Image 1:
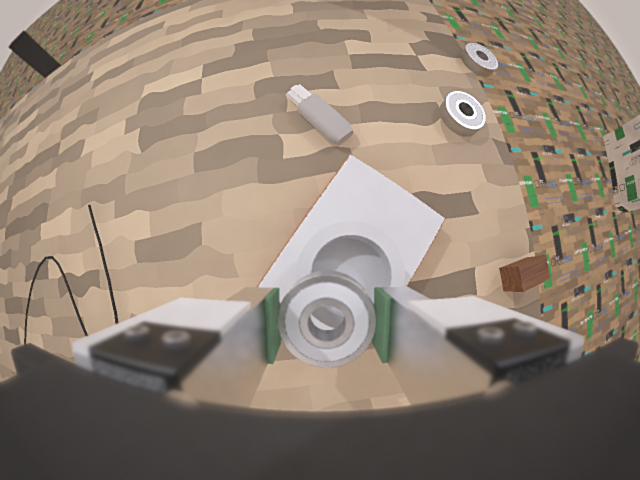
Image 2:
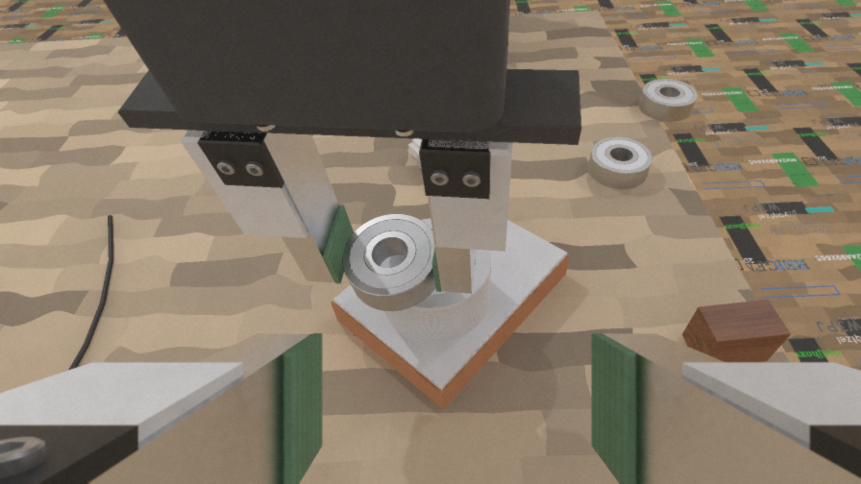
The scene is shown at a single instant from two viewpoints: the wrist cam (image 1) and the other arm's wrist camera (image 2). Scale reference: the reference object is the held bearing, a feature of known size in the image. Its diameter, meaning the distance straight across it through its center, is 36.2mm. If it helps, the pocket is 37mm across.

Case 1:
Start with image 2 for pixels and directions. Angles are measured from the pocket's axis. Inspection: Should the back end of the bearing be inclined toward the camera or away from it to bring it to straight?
The back end should be inclined 7° away from the camera.

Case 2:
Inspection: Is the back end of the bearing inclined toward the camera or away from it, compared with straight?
The back end is inclined 7° toward the camera.

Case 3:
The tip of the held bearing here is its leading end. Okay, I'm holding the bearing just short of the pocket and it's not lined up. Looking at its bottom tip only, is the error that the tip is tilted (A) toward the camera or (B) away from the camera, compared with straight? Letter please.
B

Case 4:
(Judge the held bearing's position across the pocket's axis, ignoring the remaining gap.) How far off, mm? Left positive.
15.1 mm

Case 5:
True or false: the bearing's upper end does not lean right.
true

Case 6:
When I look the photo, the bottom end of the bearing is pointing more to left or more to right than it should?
right

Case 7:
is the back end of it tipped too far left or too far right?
left

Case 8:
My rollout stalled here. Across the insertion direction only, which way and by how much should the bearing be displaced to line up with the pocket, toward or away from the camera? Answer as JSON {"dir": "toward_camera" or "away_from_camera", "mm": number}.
{"dir": "away_from_camera", "mm": 11.9}

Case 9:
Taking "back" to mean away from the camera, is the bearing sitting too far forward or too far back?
too far forward

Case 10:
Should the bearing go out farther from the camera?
Yes
